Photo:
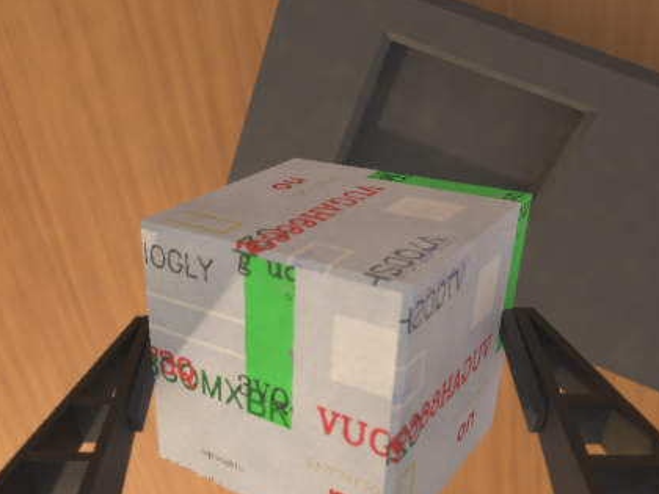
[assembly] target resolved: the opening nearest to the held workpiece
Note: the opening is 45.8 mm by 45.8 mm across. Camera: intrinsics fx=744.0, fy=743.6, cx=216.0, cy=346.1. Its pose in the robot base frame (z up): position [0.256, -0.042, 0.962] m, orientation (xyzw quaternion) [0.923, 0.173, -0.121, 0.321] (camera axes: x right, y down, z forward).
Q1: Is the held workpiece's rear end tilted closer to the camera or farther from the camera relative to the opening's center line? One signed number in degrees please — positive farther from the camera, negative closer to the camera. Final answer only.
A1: -3.3
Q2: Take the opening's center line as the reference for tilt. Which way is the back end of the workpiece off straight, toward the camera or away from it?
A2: Toward the camera, by 3.3°.
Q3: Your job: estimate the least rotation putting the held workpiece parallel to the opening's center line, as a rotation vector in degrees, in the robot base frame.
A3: [0, 19, 0]
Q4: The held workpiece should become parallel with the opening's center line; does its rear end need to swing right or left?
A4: Right
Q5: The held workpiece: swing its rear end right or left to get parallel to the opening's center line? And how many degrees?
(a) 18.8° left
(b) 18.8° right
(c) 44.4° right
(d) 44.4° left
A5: b
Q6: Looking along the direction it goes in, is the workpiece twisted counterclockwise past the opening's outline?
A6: Yes.
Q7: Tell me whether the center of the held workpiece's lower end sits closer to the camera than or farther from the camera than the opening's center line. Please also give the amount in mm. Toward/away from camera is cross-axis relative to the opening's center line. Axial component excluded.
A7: 4.8 mm farther
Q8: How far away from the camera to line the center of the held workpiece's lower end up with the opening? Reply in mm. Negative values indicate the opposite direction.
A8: -4.8
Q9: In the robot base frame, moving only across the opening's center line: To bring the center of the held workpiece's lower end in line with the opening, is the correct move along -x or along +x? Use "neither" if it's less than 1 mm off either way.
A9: +x
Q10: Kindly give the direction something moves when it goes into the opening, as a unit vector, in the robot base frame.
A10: [0.00, 0.00, -1.00]
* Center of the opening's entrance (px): x=441, y=169
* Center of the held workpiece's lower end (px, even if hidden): x=394, y=288
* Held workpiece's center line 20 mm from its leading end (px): x=343, y=327
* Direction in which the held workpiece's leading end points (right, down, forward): [0.61, -0.39, 0.69]
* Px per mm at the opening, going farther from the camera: 4.0
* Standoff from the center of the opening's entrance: 51.3 mm
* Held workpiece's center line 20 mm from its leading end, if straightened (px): x=377, y=345
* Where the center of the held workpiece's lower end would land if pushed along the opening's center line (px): x=426, y=185
